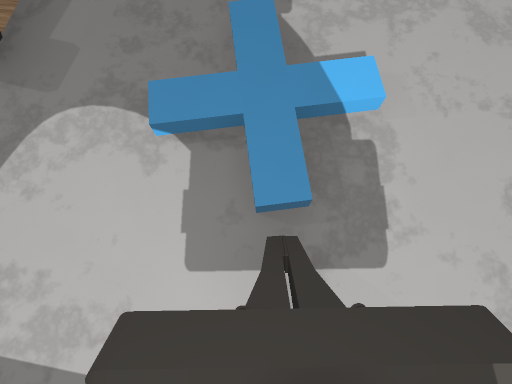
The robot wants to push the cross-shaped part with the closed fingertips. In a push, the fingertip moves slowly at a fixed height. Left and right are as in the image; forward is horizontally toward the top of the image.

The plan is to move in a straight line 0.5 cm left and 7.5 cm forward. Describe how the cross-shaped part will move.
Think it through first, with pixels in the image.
The push goes from [281, 243] to [270, 118].
In the image, it goes mostly up.
The center of mass is at [265, 95].
The push's line passes through the center of mass.
Pushing up, through the center of mass, slides it with almost no turn.
Answer: It slides along with almost no turn.

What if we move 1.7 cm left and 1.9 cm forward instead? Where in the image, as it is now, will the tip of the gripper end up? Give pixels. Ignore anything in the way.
[249, 208]
